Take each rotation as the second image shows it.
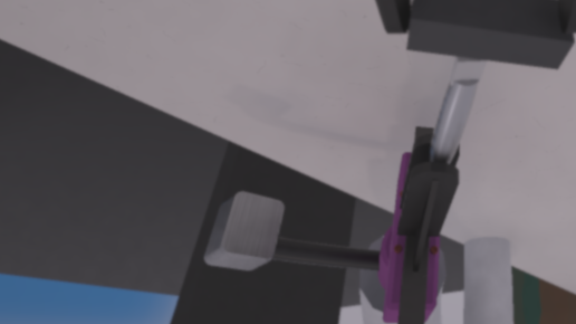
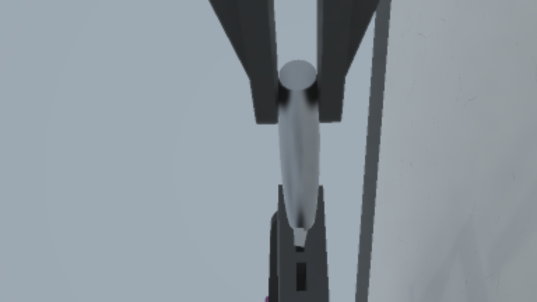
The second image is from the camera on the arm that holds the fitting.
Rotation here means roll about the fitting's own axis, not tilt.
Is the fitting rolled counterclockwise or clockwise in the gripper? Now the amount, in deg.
12 degrees clockwise

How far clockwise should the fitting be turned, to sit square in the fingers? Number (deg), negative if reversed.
-12
